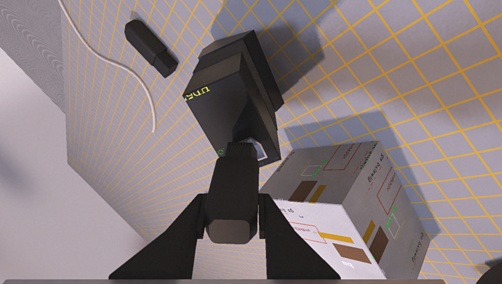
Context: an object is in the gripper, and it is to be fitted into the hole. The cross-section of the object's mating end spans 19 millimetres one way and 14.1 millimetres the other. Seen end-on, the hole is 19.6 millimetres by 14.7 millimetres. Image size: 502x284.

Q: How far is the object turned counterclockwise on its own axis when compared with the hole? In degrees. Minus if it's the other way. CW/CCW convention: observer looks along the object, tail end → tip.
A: -24
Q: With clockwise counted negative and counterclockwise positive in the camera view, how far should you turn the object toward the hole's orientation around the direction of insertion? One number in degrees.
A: +24°
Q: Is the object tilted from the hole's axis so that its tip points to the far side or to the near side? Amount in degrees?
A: far side, 1°
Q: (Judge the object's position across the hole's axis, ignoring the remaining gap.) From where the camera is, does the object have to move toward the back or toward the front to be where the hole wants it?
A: back
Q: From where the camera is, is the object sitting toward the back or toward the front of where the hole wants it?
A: front
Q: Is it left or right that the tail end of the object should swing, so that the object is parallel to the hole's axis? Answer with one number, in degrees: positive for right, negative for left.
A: +2
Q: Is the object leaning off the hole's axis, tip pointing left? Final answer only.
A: no
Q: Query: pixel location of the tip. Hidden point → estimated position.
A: [240, 153]
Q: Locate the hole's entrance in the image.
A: [245, 152]
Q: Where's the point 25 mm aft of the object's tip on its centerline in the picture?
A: [236, 179]
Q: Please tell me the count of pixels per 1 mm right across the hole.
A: 1.7
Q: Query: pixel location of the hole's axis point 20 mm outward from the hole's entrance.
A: [244, 172]
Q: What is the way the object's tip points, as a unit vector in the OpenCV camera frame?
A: [0.04, -0.49, 0.87]
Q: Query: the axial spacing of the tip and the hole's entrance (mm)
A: 9 mm
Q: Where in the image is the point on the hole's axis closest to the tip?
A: [244, 160]
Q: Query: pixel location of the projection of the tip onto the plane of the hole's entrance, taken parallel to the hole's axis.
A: [240, 145]
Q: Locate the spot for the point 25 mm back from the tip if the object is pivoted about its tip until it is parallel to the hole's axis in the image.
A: [238, 180]
